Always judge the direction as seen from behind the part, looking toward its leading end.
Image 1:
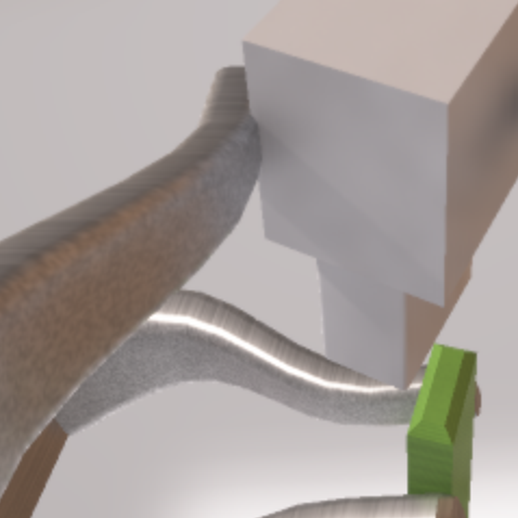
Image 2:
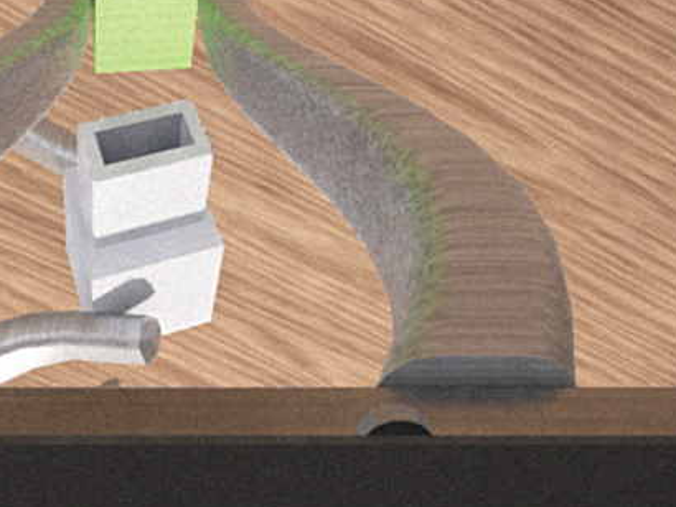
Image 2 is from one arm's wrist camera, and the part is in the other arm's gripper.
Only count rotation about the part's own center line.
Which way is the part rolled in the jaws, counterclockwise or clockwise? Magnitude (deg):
27° clockwise
